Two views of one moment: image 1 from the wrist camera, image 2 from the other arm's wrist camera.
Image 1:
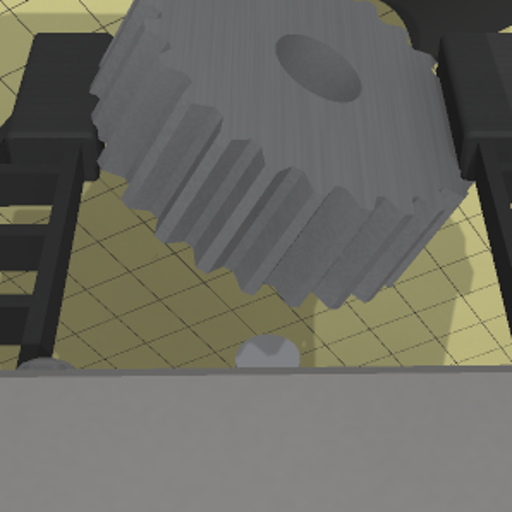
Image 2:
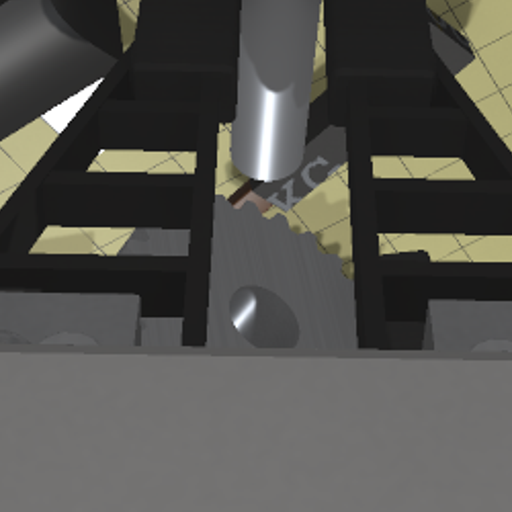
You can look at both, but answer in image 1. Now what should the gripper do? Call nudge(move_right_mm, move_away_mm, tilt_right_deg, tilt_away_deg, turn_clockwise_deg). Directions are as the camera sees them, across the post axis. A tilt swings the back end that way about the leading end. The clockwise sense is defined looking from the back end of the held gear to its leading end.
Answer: nudge(1.5, 1.4, -28, 3, 0)
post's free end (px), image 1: [267, 357]
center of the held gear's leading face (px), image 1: [255, 161]
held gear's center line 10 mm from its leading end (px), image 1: [293, 105]
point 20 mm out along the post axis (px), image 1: [267, 252]
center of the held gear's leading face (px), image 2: [264, 318]
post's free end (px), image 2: [266, 151]
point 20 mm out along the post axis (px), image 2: [258, 245]
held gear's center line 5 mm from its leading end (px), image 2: [247, 339]
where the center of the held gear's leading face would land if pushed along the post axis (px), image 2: [280, 158]
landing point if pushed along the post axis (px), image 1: [257, 365]
